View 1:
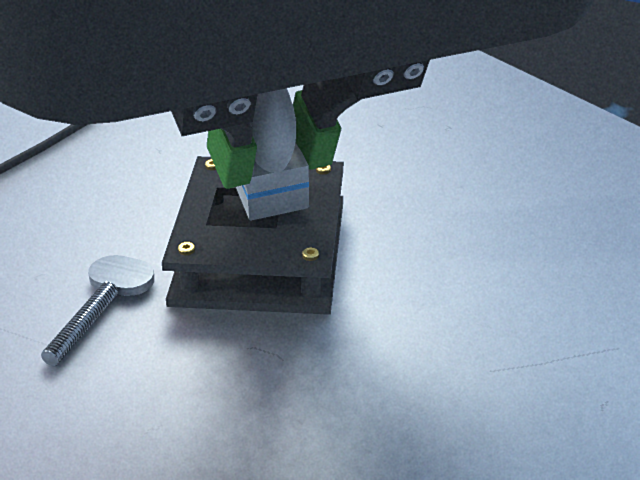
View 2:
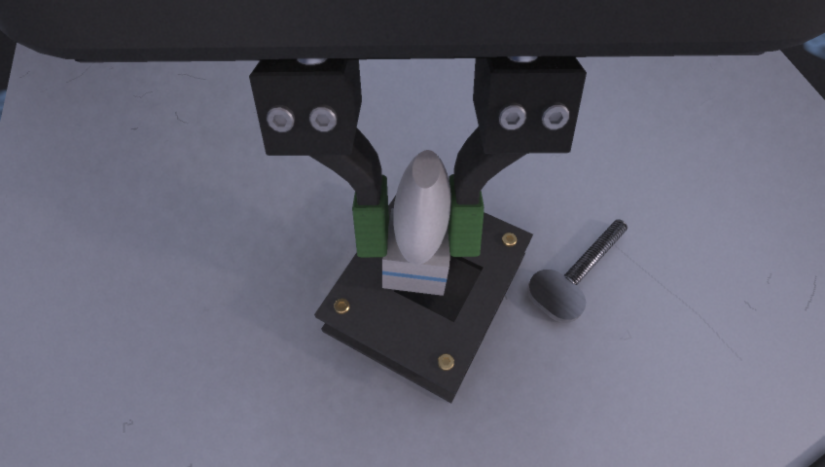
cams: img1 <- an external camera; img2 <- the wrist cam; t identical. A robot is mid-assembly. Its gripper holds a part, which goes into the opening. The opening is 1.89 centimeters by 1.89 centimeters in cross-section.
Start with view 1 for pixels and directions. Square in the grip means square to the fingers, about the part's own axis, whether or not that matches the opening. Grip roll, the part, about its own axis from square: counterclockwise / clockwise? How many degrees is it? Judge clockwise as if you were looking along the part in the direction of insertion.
6.3° clockwise
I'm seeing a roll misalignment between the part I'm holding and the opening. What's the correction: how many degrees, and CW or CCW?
22.3° CW
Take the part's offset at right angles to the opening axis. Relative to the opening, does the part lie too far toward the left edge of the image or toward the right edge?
It lies too far toward the right edge.
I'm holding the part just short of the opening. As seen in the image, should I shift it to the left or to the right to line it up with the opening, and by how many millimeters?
To the left, 6.9 mm
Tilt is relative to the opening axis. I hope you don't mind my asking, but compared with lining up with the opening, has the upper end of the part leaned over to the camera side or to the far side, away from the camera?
Camera side
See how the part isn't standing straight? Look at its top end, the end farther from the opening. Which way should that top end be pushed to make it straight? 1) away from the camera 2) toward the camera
1
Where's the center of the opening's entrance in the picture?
(245, 207)
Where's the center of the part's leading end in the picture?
(271, 196)
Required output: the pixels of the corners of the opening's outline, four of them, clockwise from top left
(217, 187), (284, 189), (276, 228), (205, 225)
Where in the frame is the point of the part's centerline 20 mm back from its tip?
(268, 137)
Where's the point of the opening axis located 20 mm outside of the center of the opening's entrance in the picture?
(242, 143)
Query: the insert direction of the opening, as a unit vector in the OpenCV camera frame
[0.01, 0.82, 0.58]
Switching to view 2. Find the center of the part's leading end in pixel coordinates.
(415, 267)
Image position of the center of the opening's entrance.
(439, 279)
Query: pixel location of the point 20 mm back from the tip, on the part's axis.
(420, 224)
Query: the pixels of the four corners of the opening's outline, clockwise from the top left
(425, 239), (483, 267), (454, 322), (393, 291)
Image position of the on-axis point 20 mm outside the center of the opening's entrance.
(442, 245)
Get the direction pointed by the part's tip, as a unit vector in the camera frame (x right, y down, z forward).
[-0.05, 0.59, 0.80]
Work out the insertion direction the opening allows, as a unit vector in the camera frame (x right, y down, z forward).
[0.00, 0.50, 0.87]
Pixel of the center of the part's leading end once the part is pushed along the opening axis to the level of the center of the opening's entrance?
(415, 272)
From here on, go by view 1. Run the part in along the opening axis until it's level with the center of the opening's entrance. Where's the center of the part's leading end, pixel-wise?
(271, 205)
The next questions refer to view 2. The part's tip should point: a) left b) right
b
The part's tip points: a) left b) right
a
